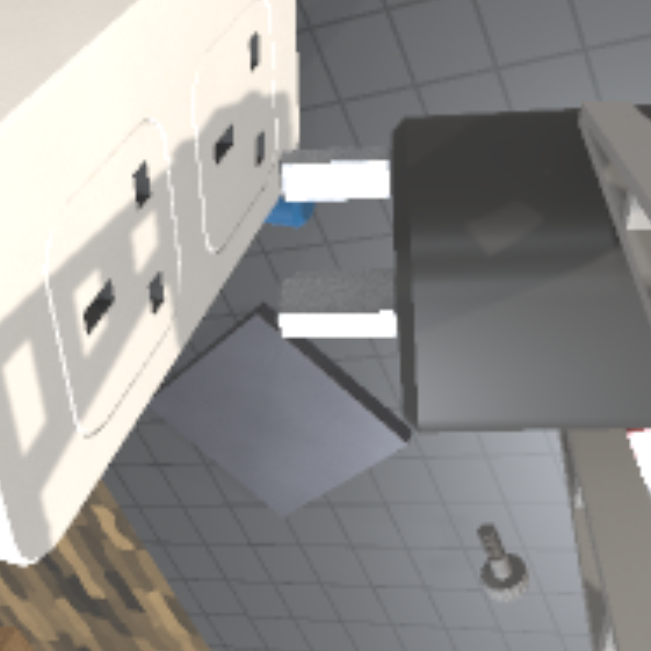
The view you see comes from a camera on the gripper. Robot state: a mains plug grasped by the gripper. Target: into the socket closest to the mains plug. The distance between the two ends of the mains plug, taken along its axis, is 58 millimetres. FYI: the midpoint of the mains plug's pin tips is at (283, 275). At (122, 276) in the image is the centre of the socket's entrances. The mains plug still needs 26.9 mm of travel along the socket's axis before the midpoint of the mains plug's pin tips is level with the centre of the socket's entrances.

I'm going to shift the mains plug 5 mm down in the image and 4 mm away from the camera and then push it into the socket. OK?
No. Swing the mains plug's rear end 14 deg down in the image and 10 deg towards the camera, pivoting on its tip. Then make that move, and slide it straight in.
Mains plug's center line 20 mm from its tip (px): (423, 270)
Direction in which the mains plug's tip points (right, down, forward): [-0.99, 0.04, 0.10]
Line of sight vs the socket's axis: 65 deg
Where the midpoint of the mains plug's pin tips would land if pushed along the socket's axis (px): (117, 241)
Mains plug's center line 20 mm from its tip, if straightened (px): (418, 303)
